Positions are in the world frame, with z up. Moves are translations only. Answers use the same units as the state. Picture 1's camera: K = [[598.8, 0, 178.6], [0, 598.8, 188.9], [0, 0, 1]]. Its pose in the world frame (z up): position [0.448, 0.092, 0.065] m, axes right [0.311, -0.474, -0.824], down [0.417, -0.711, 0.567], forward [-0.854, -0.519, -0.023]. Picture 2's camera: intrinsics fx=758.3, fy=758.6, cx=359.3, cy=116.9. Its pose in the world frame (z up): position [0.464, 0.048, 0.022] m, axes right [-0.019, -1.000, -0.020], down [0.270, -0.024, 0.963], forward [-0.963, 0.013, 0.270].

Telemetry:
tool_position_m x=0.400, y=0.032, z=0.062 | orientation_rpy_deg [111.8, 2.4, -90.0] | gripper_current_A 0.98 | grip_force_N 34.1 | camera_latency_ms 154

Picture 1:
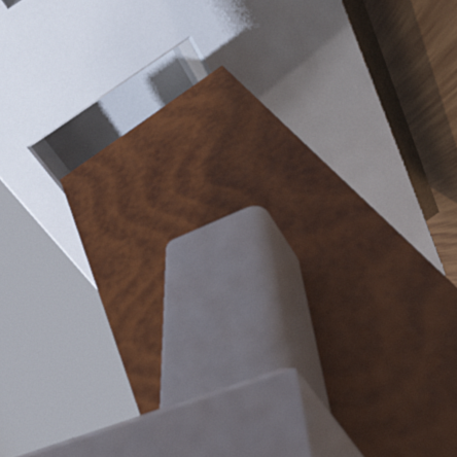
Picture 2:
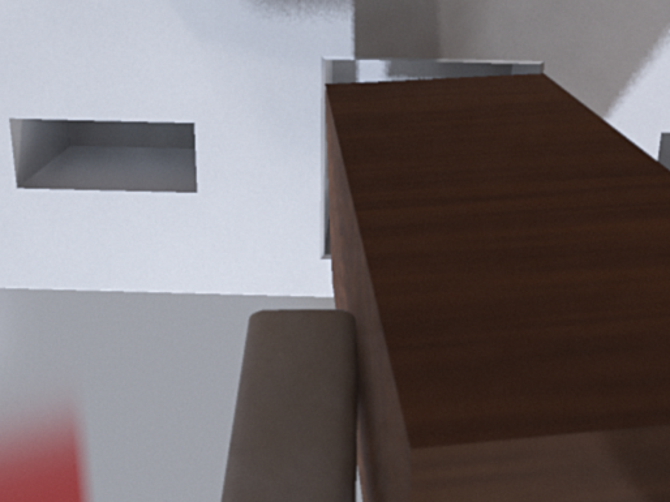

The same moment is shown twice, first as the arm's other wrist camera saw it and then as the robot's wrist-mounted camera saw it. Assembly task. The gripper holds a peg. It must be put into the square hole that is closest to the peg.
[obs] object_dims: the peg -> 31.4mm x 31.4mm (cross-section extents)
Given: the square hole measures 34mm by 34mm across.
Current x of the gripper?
0.400
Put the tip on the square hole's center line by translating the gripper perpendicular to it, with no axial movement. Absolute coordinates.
x=0.400, y=0.032, z=0.064
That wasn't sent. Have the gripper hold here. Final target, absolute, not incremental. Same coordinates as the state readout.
x=0.400, y=0.032, z=0.062
